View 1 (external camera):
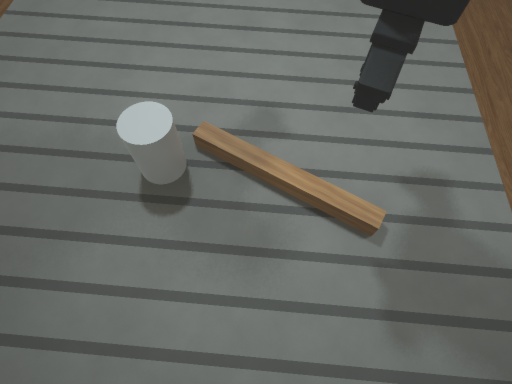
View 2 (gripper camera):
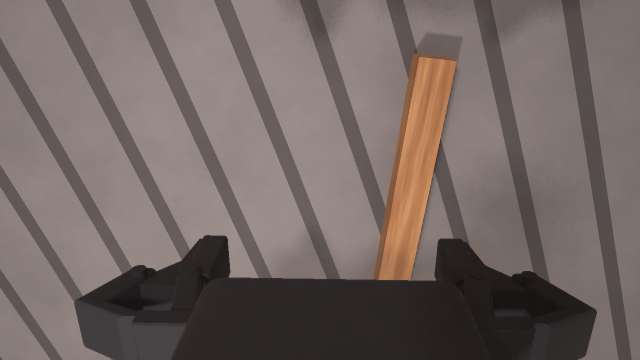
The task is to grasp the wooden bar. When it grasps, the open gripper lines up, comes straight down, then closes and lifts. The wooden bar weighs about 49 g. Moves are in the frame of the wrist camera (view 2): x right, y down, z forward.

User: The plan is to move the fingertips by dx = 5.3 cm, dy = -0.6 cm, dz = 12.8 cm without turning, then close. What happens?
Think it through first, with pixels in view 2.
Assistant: Open fingertips: (351, 212) and (468, 214)
Their height above the table: 0.6 cm
Way in: clear.
The fingers overlap it by 1.3 cm from their tips.
Width at the pads: 2.1 cm
Once gripped, the pads press on it about 5° from head-on.
Weight: about 49 g
Center of mass: (402, 221), 0.4 cm horizontally from the middle of where it's gripped
The pads can hold that.
Answer: It's held firmly, and lifts cleanly.

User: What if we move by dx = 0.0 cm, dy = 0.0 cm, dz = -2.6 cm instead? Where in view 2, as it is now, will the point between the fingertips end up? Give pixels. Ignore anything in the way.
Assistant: (334, 270)

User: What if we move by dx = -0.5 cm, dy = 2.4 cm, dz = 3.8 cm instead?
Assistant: (318, 296)

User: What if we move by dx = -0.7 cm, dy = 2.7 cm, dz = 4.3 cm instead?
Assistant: (313, 300)

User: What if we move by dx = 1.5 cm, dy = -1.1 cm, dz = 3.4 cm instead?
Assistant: (365, 217)

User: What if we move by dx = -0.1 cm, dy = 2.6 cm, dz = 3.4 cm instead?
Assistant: (326, 304)

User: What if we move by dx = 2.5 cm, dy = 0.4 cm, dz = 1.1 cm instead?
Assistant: (395, 262)

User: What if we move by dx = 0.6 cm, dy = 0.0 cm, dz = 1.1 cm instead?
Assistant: (345, 251)
